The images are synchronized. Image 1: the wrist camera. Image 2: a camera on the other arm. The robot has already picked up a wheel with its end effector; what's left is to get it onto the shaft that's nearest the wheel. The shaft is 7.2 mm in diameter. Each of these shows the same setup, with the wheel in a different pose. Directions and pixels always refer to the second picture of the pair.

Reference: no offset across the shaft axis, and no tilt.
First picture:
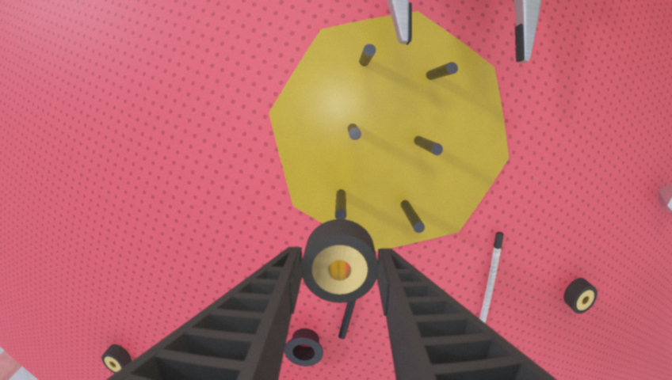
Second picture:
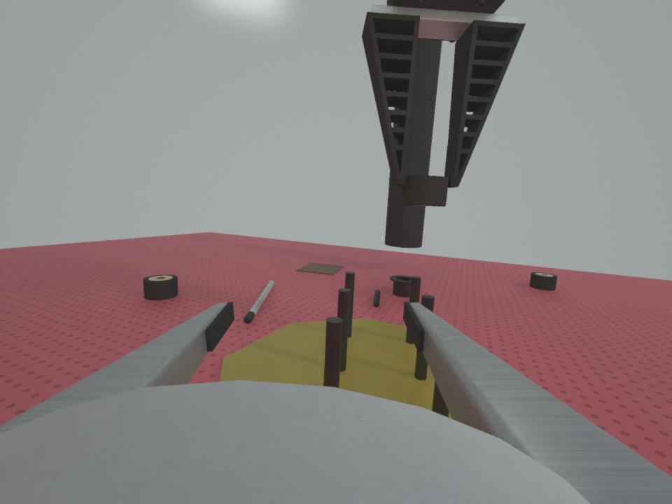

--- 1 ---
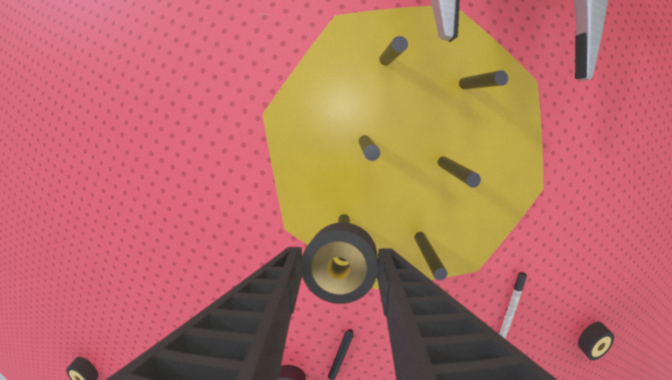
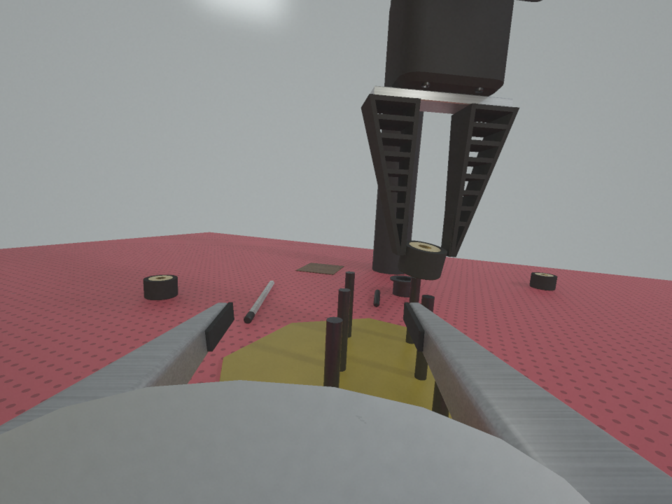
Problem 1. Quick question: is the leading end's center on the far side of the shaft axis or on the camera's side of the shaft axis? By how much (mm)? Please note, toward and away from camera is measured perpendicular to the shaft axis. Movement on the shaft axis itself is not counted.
camera's side, 1.1 mm
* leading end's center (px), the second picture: [418, 271]
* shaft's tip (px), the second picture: [416, 277]
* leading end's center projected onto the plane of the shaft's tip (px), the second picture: [417, 277]

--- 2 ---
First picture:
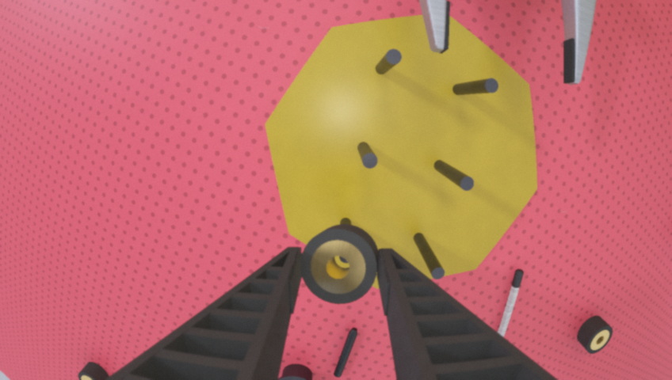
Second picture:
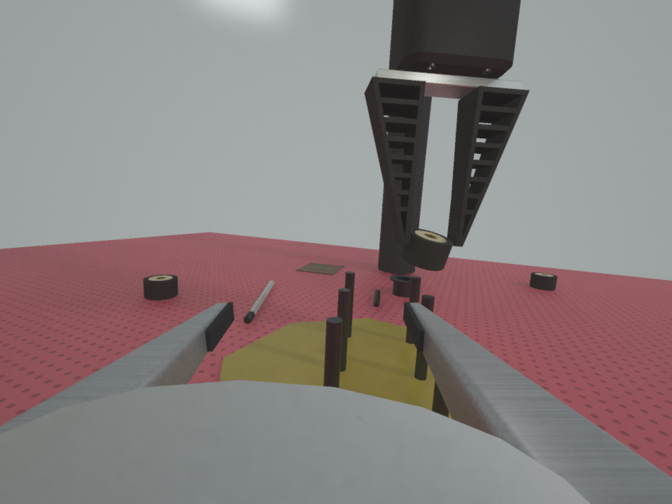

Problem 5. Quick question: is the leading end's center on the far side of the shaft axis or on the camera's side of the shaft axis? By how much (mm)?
camera's side, 4.9 mm
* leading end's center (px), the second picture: [421, 261]
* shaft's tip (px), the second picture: [416, 277]
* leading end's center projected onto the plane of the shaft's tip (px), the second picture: [420, 279]
